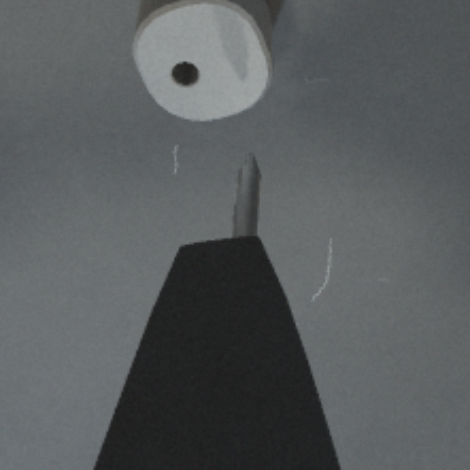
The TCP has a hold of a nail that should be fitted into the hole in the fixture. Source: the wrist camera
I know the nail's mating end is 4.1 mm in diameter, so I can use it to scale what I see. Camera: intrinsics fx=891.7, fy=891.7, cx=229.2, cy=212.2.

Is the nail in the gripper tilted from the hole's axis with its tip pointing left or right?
right

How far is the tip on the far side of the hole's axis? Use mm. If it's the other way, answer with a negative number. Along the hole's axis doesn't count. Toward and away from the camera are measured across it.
9.4

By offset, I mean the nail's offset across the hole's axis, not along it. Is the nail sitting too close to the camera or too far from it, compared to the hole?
Too far

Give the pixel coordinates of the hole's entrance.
(185, 74)

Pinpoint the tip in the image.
(251, 153)

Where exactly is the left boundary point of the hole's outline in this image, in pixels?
(171, 73)

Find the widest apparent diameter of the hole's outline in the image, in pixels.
27

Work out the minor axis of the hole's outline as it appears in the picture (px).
23

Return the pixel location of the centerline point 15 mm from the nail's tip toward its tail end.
(246, 209)

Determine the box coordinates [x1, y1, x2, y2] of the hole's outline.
[171, 62, 198, 85]

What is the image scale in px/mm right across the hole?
5.6

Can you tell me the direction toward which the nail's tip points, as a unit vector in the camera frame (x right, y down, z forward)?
[0.07, -0.68, 0.73]

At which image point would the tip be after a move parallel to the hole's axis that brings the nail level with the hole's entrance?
(251, 120)
